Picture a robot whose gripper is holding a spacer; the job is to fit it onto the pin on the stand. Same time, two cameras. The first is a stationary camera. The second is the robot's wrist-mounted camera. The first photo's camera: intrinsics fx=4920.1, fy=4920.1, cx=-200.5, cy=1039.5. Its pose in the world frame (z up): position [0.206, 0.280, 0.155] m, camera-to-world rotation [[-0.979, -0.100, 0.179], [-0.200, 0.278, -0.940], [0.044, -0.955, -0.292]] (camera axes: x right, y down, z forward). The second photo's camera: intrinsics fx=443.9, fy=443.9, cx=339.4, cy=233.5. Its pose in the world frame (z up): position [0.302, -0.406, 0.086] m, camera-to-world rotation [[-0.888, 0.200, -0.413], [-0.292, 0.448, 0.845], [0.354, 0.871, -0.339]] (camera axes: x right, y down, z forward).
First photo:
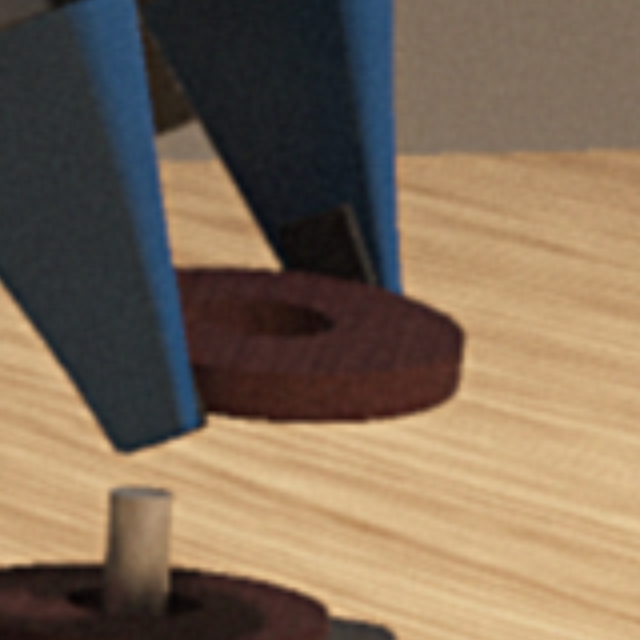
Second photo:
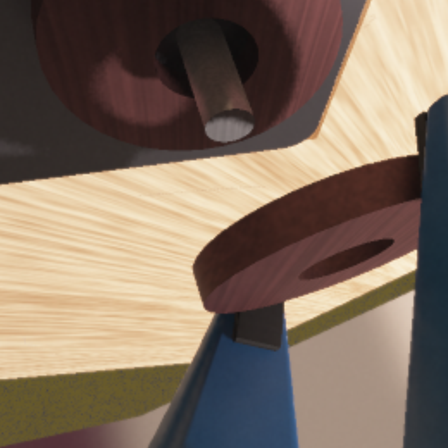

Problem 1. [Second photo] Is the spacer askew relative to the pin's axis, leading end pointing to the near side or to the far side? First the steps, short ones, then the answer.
If it were straight, the spacer would be seen about 69° from end-on
It's seen about 75° from end-on
Its back end leans 75 - 69 = 6° to the far side, so its leading end points to the near side
=> Near side
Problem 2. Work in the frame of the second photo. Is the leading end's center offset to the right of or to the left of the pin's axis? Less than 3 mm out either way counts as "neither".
Right
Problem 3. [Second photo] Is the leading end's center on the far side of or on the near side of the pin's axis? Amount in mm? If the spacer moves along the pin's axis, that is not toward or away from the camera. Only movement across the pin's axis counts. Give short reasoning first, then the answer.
The second photo: leading end at (333, 227), pin at (230, 126)
The first photo: leading end at (257, 367), pin at (141, 491)
Let g be the gap along the axis, d the offset away from the second photo's camera, and s the offset to the right in the second photo
s ≈ 10.6 mm
In the second photo it looks 22.1 mm out along the axis: 0.8 g + 0.6 d - 0.05 s = 22.1
In the first photo it looks 16.4 mm out along the axis: 0.98 g - 0.18 d + 0.05 s = 16.4
Solving: g = 18.6 mm, d = 13.0 mm
=> 13.0 mm to the far side
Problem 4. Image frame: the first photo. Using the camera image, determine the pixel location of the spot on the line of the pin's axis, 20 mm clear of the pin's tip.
(151, 337)
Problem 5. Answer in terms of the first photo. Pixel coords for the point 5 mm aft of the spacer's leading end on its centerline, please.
(261, 328)
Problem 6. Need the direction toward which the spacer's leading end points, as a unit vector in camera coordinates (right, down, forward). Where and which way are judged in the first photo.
[-0.07, 0.92, 0.39]
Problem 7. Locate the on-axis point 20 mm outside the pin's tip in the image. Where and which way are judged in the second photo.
(266, 229)
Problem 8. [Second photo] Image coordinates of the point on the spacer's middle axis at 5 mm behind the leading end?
(343, 252)
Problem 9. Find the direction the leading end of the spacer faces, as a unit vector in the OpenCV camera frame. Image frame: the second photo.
[-0.36, -0.90, 0.23]
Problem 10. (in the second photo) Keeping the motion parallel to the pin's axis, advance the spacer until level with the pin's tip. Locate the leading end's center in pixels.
(300, 146)
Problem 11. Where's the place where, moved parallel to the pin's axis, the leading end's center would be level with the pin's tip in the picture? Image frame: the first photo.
(246, 512)
